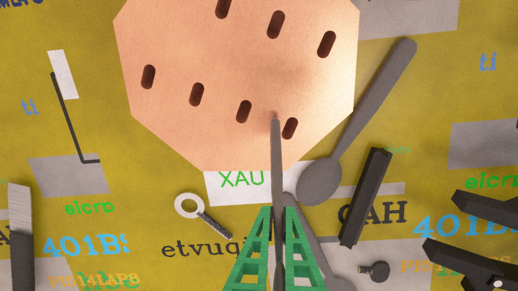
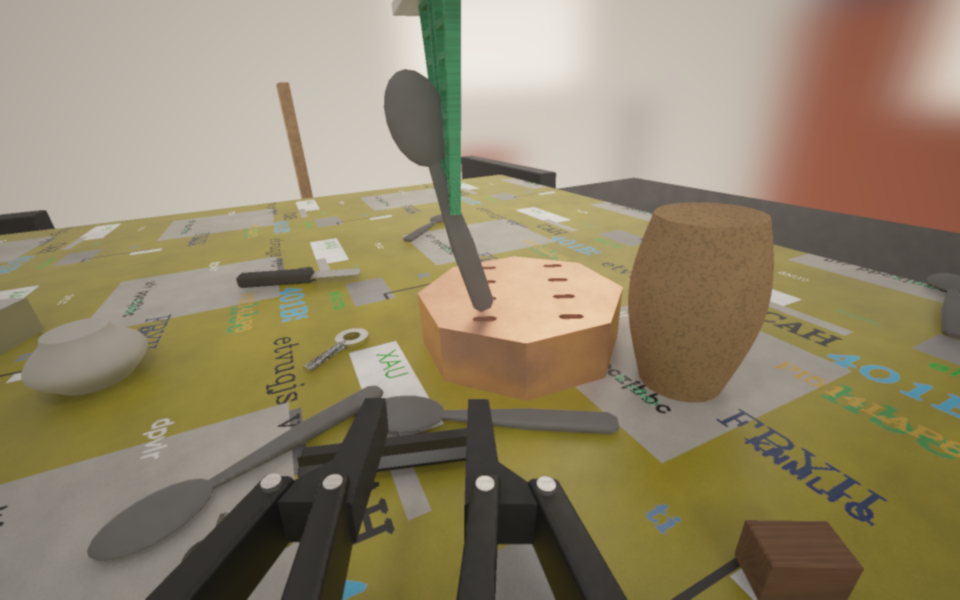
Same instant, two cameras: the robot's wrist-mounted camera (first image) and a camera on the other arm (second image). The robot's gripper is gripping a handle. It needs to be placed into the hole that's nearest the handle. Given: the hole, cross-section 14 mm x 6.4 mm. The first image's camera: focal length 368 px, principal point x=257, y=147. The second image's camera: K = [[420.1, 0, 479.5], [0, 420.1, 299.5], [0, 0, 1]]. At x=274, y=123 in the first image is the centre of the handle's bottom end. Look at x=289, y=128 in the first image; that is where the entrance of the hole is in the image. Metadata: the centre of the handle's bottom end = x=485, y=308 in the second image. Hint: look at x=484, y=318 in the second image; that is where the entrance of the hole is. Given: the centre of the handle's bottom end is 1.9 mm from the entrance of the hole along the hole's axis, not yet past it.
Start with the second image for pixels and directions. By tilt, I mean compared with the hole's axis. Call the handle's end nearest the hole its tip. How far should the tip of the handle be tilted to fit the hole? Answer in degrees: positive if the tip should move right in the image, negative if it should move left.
-14°
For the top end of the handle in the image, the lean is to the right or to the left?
left
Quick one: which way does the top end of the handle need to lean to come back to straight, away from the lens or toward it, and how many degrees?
Away from the lens, 8°
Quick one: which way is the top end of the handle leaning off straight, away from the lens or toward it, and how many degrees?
Toward the lens, 8°
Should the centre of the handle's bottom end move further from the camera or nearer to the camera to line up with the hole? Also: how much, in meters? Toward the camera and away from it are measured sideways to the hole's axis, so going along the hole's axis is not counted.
0.0088 m nearer
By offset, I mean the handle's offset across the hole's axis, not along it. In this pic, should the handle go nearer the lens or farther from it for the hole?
Nearer
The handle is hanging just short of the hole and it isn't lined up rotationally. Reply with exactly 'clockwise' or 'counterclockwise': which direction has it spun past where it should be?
counterclockwise
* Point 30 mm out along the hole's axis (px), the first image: x=290, y=152
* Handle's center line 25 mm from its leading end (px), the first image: x=275, y=154
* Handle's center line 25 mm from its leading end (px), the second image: x=472, y=272
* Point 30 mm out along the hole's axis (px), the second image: x=482, y=269
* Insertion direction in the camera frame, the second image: [0.05, 0.91, 0.42]
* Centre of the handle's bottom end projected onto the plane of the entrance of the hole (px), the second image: x=485, y=311
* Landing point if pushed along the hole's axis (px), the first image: x=274, y=122
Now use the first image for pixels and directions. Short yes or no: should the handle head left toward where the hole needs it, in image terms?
No
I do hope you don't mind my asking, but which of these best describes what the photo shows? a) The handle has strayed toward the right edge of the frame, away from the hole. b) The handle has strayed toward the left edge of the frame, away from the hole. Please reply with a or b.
b
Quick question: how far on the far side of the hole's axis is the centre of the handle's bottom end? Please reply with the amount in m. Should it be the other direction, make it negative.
-0.0035
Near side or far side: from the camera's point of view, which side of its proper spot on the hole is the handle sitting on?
Near side
